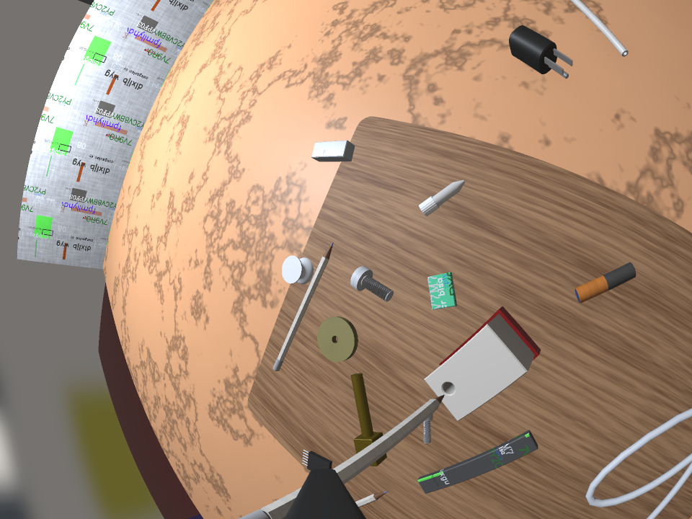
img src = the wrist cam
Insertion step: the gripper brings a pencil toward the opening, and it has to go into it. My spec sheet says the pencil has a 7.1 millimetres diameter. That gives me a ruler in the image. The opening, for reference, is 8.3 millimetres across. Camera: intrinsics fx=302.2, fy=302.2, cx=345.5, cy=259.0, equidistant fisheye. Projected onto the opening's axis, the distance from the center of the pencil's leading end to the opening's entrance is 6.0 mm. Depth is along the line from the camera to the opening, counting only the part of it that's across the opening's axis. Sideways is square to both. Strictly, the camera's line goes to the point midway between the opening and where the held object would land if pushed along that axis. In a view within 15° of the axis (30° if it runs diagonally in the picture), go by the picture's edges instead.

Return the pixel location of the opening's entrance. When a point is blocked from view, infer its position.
[448, 388]

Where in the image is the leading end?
[444, 395]

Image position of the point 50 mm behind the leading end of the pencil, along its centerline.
[404, 428]

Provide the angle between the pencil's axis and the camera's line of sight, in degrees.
29 degrees

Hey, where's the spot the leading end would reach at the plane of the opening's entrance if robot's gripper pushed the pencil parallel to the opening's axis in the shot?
[448, 391]

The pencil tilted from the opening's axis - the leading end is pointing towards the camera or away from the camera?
Away

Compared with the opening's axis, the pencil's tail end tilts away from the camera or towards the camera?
Towards

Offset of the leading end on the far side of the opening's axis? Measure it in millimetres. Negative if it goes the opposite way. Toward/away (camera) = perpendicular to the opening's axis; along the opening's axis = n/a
2
